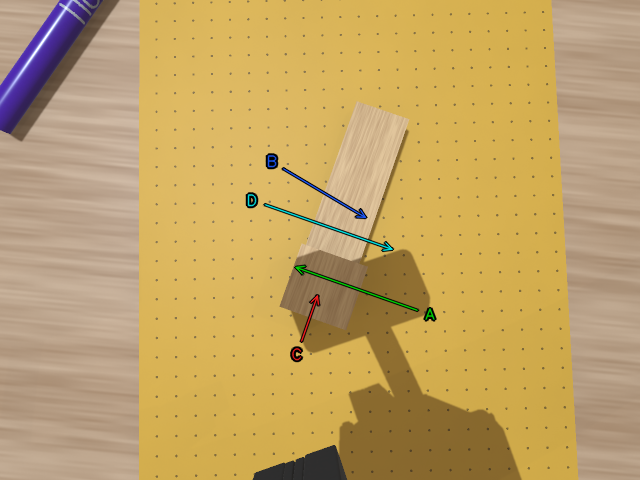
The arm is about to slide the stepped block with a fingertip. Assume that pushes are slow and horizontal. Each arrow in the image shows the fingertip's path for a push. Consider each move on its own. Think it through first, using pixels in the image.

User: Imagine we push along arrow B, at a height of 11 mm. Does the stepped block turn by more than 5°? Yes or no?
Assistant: Center of mass: [338, 238]
Path: [283, 168] to [365, 217]
Looking along the push, its line passes 19 mm left of the center of mass.
Pushing on the left turns it clockwise.
Answer: Yes

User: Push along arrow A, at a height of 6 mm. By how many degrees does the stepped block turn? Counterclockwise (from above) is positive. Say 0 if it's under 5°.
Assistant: Center of mass: [338, 238]
Path: [417, 310] to [296, 267]
Looking along the push, its line passes 24 mm left of the center of mass.
Pushing on the left turns it clockwise.
Answer: -45
